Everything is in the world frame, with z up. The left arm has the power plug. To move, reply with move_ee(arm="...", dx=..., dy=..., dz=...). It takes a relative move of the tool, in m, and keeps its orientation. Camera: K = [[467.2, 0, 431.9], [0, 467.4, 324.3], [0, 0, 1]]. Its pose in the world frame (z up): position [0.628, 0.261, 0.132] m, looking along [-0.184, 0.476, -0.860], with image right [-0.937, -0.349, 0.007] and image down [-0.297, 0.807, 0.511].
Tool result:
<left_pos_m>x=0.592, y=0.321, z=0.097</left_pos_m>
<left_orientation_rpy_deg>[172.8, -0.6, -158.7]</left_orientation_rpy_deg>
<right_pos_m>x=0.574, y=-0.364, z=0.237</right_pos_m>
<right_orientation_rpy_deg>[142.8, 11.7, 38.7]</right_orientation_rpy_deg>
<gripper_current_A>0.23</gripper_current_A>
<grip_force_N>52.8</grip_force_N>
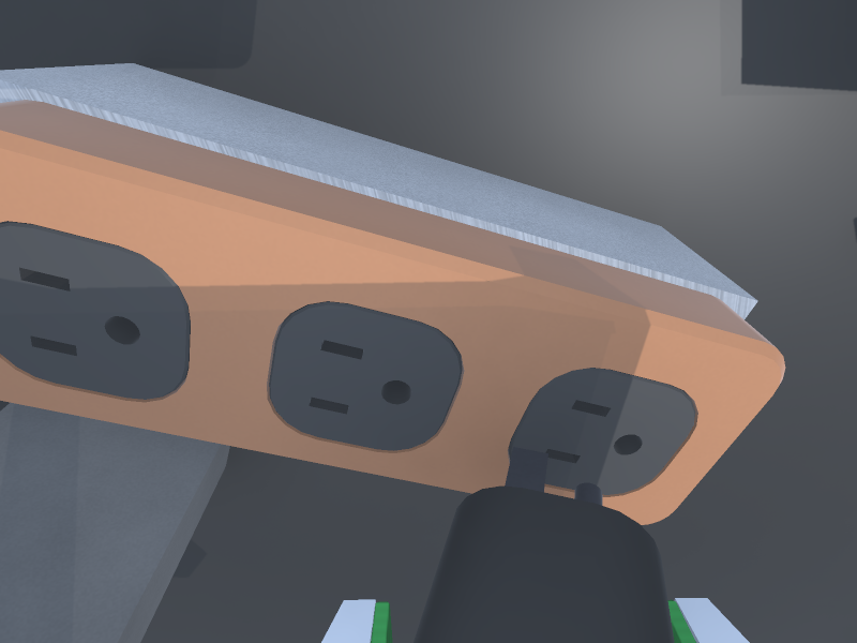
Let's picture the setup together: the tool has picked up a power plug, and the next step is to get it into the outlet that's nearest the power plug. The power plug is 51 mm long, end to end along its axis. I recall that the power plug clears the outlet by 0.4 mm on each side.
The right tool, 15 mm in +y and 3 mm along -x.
move_ee(arm="right", dx=-0.003, dy=0.015, dz=0.000)
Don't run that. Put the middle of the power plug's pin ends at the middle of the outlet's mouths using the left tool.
move_ee(arm="left", dx=-0.007, dy=-0.008, dz=-0.006)
